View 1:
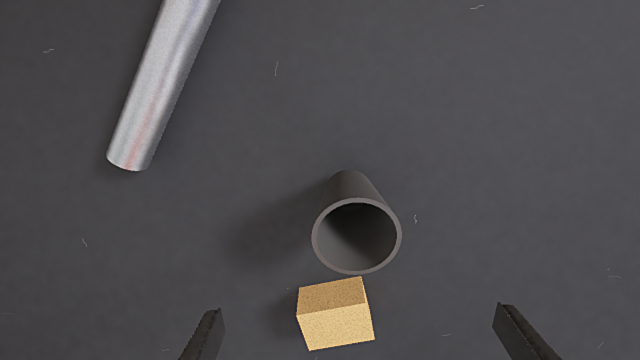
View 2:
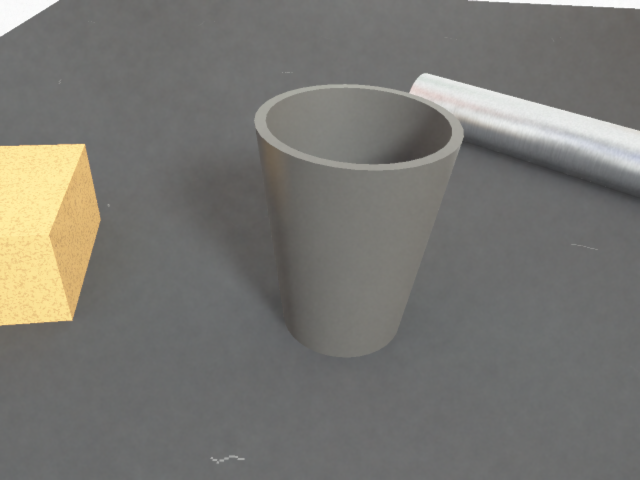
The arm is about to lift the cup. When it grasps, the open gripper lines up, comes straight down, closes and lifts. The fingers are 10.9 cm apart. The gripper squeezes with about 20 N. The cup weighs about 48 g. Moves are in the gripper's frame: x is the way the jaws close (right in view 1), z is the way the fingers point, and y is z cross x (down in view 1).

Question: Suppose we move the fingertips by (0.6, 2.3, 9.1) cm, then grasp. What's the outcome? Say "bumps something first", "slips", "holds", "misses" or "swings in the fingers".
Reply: misses

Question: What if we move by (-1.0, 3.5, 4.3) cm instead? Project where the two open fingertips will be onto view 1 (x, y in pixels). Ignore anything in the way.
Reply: (237, 306) and (426, 302)

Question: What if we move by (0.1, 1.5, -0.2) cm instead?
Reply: (230, 349) and (492, 345)
